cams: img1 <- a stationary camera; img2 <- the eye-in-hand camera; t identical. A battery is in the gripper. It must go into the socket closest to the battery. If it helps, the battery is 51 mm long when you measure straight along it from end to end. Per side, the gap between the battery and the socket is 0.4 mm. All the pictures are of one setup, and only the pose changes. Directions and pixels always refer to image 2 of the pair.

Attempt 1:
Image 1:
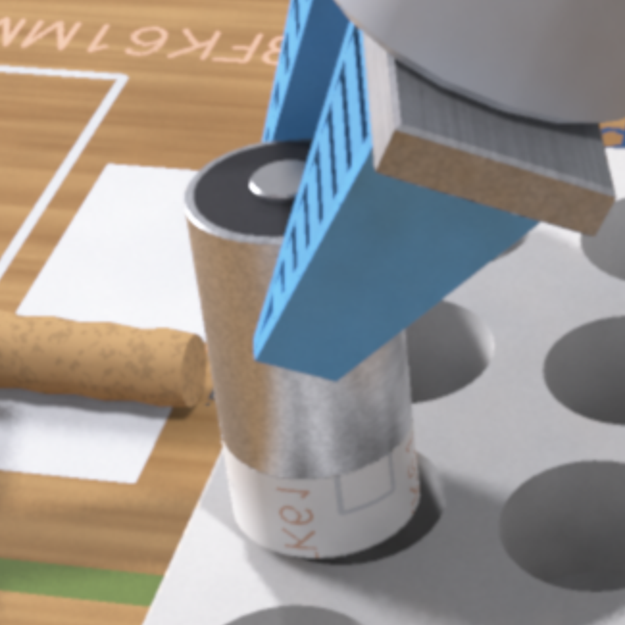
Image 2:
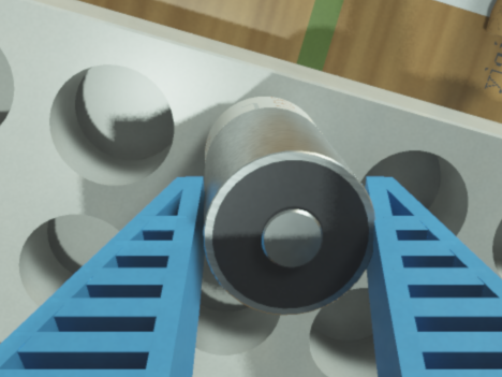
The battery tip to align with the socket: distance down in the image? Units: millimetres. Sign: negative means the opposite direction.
+3.3
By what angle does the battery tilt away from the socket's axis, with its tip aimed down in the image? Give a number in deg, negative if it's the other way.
0
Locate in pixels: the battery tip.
x=263, y=154
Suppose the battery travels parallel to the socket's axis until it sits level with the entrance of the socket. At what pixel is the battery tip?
x=263, y=153

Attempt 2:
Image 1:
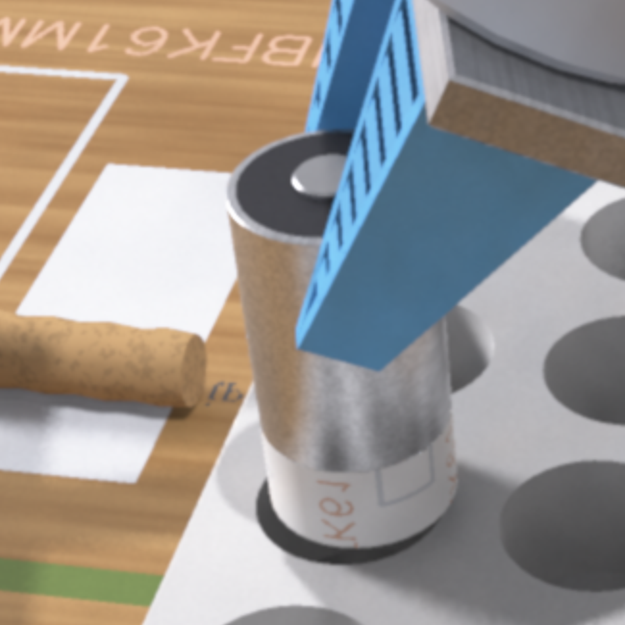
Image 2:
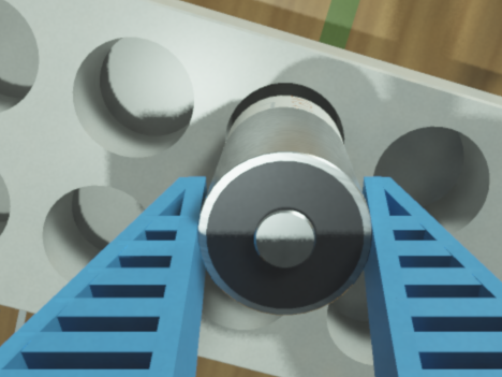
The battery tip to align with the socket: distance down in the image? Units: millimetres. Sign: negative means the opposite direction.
-2.1
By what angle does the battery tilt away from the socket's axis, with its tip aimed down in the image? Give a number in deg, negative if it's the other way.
0
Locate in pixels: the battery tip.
x=284, y=153
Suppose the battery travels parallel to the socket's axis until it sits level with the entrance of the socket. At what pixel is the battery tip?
x=284, y=151
